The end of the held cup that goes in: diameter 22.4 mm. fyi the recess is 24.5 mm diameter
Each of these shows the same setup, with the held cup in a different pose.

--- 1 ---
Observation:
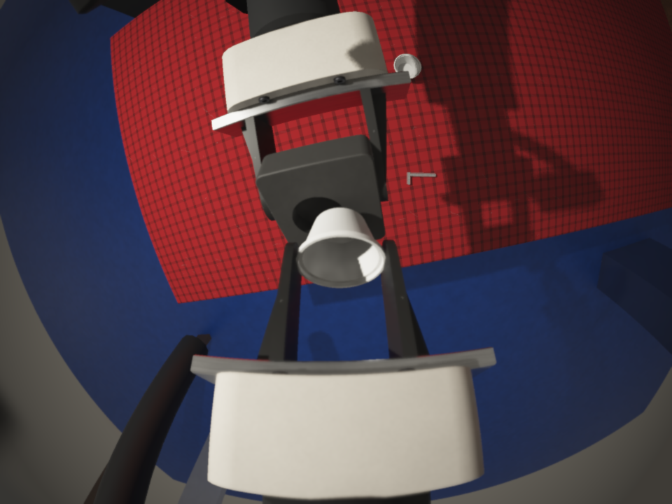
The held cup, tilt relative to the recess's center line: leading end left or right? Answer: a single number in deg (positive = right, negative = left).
-0.7
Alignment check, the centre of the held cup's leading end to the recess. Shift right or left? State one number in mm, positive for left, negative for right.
9
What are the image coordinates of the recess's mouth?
(319, 217)
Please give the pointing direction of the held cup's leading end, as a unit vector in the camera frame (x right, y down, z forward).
[-0.02, -0.79, 0.61]

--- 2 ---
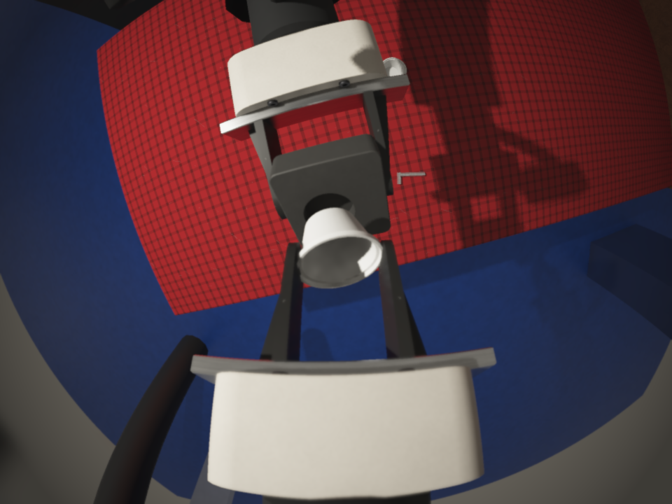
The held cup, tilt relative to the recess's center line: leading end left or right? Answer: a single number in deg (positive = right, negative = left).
-7.9
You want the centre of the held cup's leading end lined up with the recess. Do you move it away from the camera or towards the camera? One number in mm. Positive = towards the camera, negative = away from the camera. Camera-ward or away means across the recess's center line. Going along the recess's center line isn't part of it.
-3
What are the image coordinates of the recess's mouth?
(329, 213)
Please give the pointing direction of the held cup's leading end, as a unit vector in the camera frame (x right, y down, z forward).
[-0.21, -0.78, 0.58]

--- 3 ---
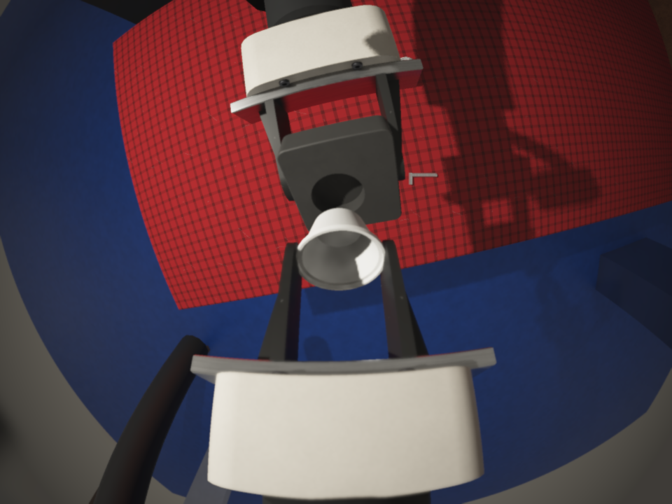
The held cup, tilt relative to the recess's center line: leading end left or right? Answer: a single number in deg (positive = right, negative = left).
-0.9
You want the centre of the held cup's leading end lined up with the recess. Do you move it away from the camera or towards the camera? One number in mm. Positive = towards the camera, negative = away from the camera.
8
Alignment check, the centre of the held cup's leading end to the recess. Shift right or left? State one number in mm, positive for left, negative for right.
0
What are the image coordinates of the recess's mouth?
(338, 195)
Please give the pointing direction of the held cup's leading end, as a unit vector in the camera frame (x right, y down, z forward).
[-0.04, -0.71, 0.70]

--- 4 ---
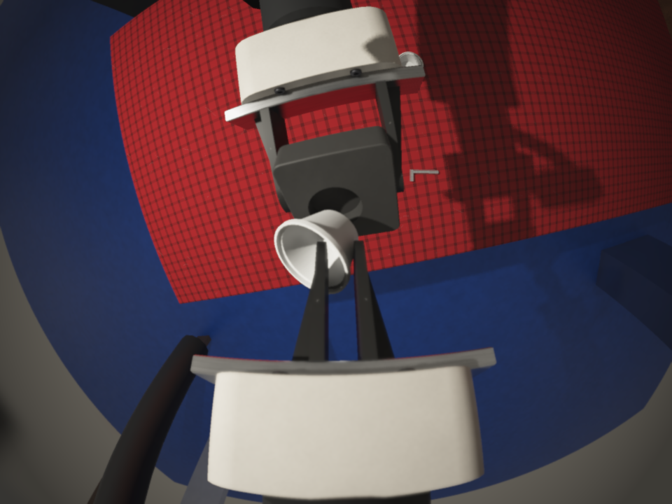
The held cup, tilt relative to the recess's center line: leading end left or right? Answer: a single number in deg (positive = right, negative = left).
31.8
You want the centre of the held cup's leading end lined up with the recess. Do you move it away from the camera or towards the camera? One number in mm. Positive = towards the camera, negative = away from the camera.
5
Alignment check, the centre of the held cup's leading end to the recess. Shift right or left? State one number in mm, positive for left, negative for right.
0
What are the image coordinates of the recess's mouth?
(335, 208)
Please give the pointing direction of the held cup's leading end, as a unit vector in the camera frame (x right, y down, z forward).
[0.51, -0.59, 0.63]

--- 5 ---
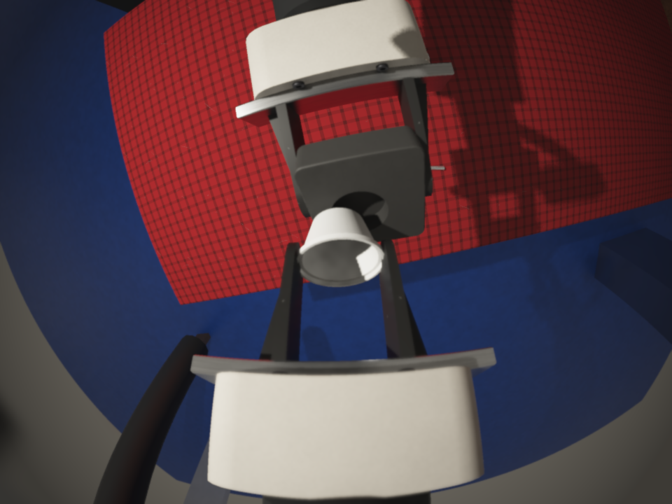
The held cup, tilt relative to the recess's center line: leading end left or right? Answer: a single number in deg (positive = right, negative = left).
-1.0
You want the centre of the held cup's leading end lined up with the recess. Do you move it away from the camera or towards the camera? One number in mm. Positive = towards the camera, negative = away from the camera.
6
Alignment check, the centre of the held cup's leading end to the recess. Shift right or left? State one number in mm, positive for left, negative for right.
-10
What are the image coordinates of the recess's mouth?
(359, 213)
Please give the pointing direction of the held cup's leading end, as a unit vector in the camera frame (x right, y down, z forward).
[-0.05, -0.82, 0.57]

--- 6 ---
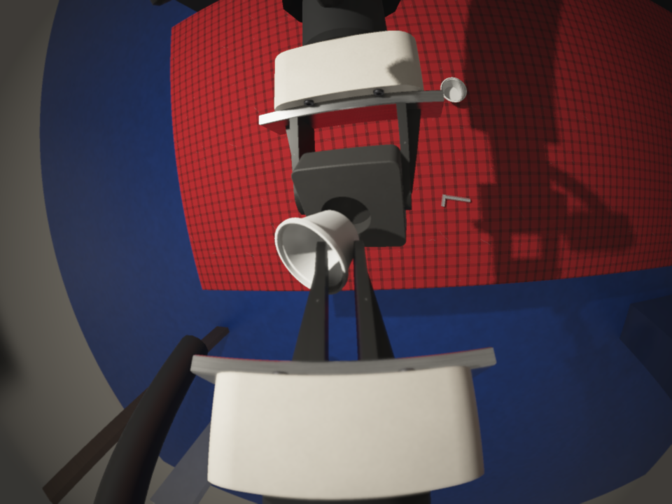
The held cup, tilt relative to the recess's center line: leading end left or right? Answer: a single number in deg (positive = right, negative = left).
24.1
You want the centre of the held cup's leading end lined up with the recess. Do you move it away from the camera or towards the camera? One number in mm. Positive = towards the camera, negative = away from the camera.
-3
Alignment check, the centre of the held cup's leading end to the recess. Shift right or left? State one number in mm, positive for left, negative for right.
-2
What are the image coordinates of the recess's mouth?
(345, 217)
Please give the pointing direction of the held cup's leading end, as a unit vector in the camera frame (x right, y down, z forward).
[0.56, -0.56, 0.62]

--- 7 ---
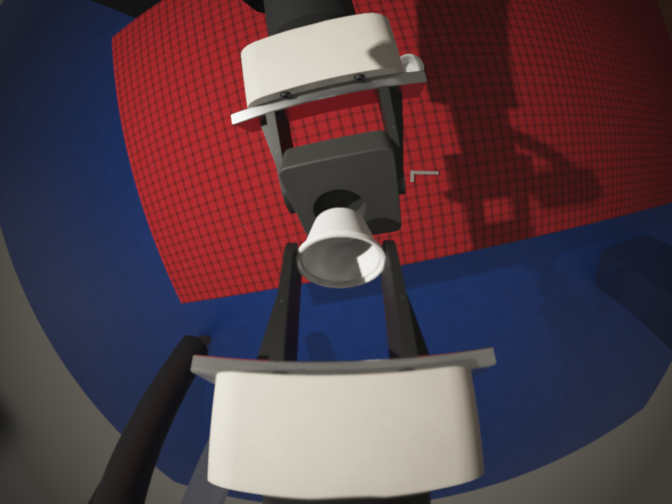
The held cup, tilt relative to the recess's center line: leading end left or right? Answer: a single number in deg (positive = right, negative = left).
0.0
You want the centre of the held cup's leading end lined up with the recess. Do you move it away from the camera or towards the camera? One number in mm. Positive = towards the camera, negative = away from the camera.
0
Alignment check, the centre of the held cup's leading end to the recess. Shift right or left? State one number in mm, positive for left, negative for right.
0
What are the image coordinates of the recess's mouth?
(339, 209)
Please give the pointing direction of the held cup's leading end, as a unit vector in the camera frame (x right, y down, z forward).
[-0.02, -0.79, 0.61]

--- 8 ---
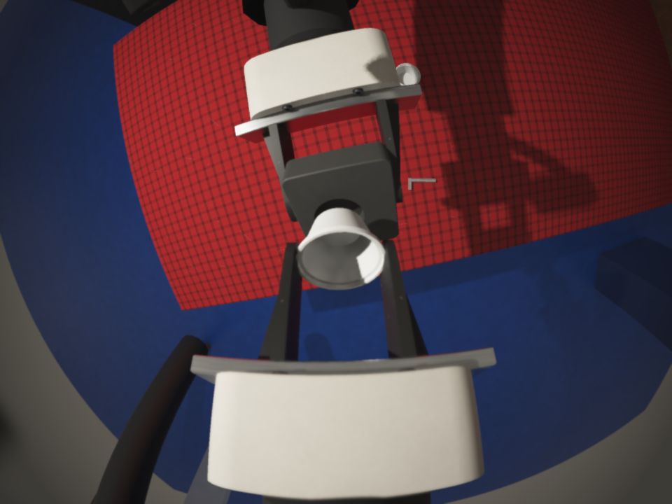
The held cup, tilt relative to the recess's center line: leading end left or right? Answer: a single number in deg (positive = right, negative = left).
-1.1
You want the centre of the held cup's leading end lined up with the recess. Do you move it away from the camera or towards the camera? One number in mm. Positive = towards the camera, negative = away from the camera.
-5
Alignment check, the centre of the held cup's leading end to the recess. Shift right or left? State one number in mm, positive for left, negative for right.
0
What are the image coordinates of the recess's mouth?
(339, 218)
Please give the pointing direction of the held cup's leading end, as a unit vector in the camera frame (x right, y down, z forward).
[-0.04, -0.73, 0.68]
